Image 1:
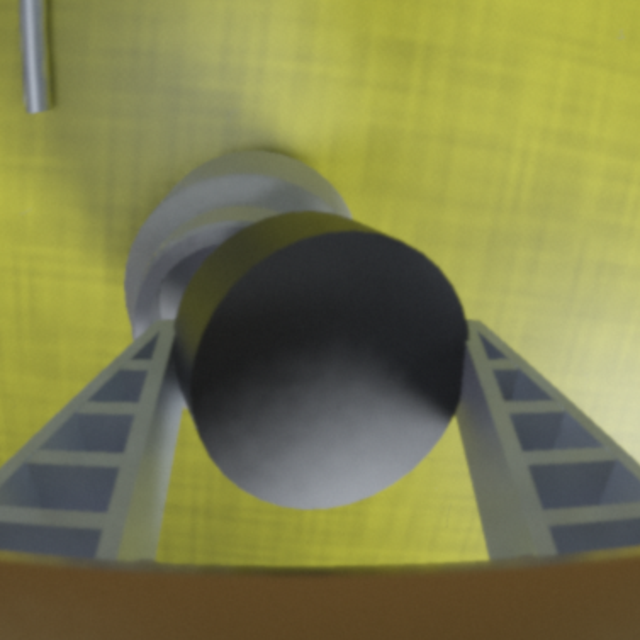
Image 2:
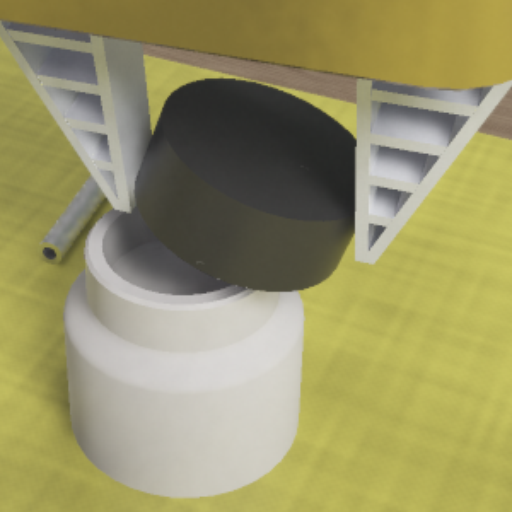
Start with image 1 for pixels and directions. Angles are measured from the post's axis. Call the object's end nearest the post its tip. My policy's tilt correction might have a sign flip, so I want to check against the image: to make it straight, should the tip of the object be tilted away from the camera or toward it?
The tip should be tilted toward the camera.
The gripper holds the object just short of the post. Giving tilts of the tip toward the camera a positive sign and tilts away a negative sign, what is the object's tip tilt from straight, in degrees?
-6°
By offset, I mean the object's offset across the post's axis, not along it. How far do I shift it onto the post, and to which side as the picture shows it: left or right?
12.0 mm to the left
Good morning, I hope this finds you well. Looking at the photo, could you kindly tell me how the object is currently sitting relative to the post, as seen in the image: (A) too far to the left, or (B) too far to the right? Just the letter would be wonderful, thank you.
B
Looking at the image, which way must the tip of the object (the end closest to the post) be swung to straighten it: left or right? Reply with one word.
right
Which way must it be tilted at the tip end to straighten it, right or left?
right
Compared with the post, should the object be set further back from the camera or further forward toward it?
Further back
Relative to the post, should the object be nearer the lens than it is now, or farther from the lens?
Farther
